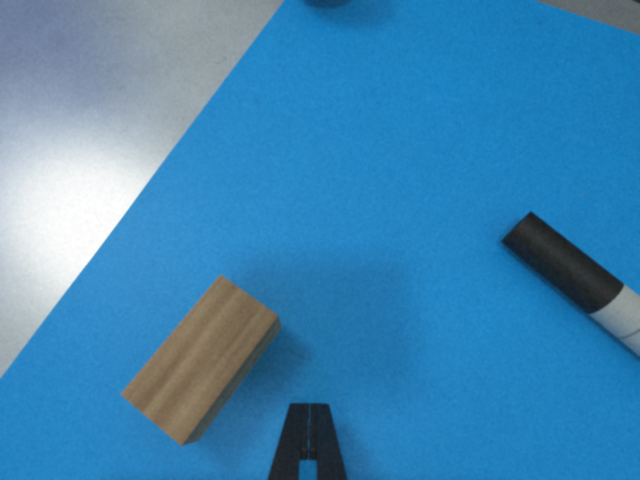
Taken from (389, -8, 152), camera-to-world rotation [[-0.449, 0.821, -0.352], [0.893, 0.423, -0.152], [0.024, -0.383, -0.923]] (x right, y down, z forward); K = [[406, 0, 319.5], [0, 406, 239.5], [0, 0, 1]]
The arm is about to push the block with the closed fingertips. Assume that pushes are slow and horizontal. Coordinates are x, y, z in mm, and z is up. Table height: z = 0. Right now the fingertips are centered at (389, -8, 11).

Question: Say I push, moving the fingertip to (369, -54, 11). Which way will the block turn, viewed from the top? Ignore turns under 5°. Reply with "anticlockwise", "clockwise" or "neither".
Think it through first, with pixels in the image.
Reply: The push goes from (309, 407) to (220, 290).
In the image, it goes mostly up.
The center of mass is at (209, 357).
The push's line passes right of the center of mass.
Pushing up, right of the center of mass, turns it counterclockwise.
Answer: anticlockwise
